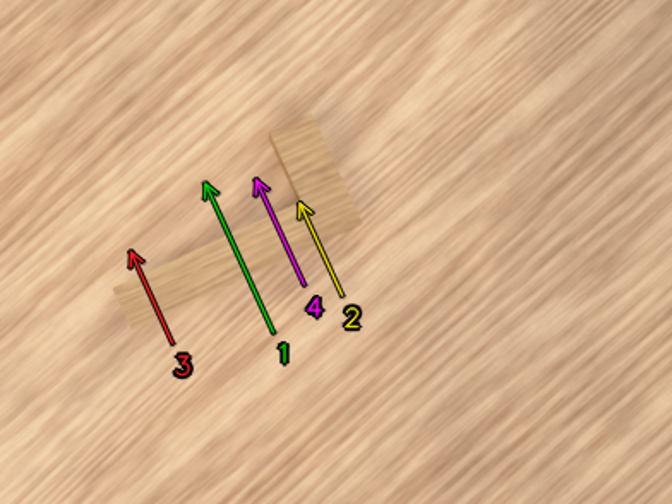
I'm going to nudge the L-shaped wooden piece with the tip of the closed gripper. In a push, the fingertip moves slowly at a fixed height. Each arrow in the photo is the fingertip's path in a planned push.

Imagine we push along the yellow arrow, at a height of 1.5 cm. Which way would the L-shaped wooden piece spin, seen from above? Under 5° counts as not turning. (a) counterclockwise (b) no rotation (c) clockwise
a
